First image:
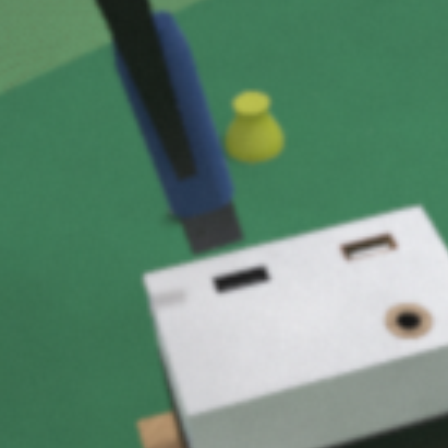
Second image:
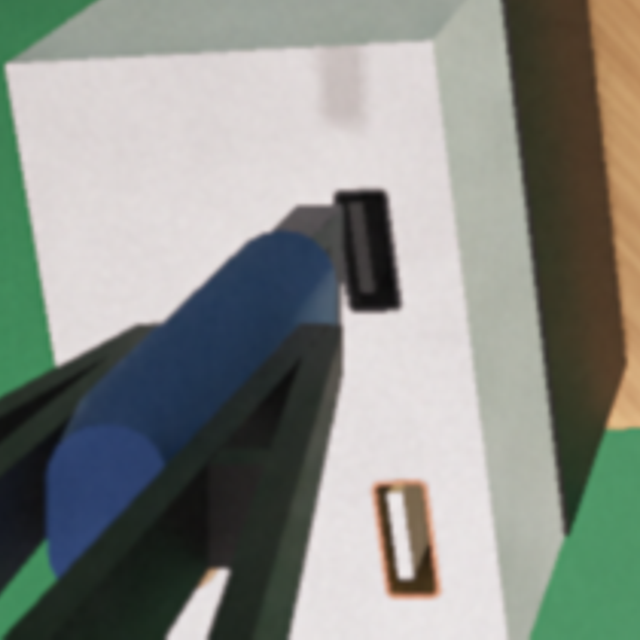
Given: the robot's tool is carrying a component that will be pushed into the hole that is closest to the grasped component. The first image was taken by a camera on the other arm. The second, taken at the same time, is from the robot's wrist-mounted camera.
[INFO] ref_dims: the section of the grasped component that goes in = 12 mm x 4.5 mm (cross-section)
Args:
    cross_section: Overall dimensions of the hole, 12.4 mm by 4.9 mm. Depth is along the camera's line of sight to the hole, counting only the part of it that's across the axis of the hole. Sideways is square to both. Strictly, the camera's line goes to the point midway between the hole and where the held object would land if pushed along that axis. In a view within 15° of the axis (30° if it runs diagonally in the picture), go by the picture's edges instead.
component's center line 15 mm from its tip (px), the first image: (198, 188)
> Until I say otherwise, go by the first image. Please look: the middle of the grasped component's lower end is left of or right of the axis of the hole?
left
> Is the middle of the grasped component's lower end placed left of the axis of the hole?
yes
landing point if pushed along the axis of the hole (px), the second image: (362, 209)
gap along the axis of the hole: 13 mm
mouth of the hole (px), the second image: (367, 251)
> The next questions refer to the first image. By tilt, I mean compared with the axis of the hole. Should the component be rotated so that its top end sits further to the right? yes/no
yes
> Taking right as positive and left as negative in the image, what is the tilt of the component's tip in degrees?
10°
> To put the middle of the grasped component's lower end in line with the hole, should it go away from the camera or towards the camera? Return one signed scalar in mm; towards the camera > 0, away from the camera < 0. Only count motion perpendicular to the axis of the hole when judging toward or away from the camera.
-1
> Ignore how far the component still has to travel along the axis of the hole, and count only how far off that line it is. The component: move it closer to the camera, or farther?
Farther
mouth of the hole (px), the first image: (241, 279)
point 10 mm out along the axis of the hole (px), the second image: (334, 298)
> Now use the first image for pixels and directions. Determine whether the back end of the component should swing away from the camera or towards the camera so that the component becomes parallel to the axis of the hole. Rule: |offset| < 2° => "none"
towards
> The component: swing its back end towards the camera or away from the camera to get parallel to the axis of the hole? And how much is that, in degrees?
towards, 4°
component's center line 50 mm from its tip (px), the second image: (119, 501)
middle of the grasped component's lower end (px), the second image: (319, 268)
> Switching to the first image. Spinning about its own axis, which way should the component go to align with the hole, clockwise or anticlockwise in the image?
It should go anticlockwise.
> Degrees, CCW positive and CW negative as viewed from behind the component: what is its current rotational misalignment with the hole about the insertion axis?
-5°
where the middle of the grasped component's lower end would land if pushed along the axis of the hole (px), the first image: (222, 283)
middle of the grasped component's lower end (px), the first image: (217, 242)
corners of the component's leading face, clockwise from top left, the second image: (294, 203), (343, 204), (343, 333), (294, 332)
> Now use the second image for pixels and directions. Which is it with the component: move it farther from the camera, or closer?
Move it farther from the camera, 3 mm.
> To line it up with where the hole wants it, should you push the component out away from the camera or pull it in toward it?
Push out
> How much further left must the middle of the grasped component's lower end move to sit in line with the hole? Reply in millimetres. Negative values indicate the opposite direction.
-3
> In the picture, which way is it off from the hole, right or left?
left
